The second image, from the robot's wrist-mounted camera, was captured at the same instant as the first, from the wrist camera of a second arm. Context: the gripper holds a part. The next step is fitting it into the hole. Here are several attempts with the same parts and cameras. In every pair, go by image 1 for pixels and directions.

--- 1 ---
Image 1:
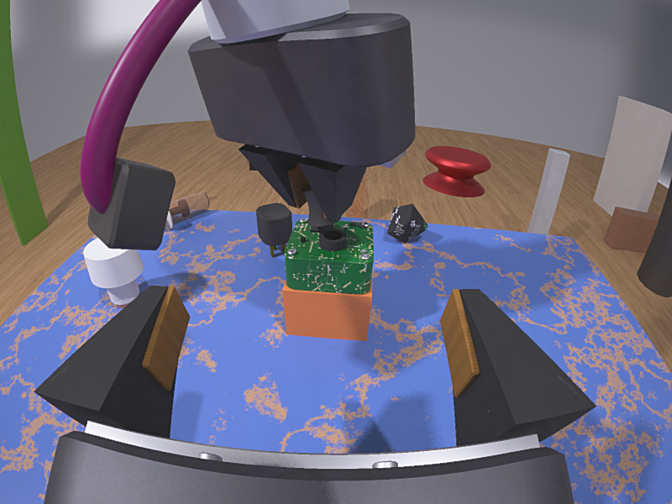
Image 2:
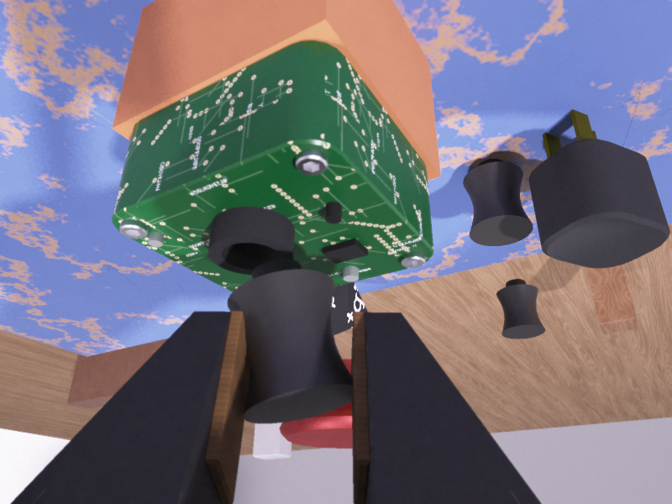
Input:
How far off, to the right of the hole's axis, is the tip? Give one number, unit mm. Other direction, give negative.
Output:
-4.4

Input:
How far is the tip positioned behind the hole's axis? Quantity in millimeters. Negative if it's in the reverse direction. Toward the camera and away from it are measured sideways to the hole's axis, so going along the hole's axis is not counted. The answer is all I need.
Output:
3.4

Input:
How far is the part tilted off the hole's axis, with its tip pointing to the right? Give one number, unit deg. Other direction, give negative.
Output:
11

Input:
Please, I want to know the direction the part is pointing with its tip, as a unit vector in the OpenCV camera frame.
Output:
[0.17, 0.89, 0.42]

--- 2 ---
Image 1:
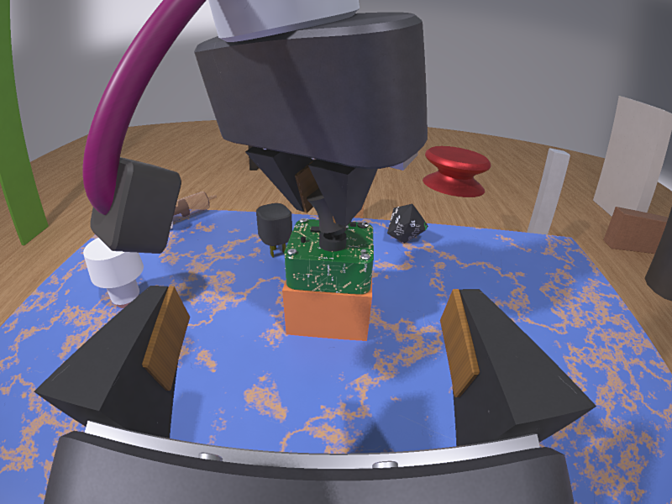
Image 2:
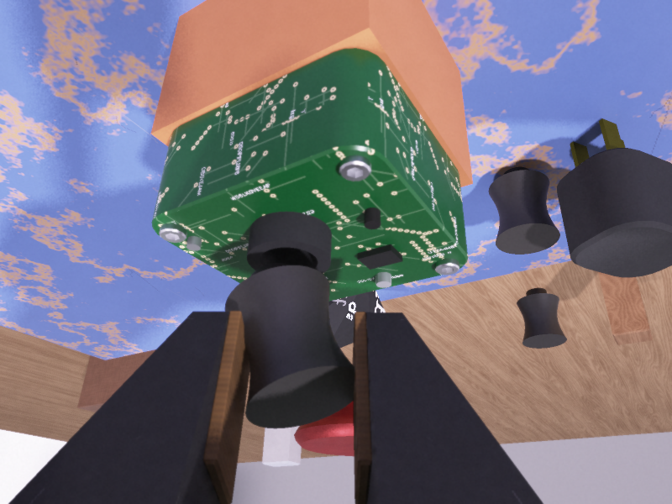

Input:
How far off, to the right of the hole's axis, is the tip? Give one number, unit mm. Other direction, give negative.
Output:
3.6

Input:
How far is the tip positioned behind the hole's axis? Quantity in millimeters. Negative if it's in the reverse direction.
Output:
-0.7

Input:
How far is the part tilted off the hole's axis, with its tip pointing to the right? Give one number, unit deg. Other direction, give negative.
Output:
21

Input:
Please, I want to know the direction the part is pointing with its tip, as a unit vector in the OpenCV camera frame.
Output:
[0.33, 0.82, 0.47]
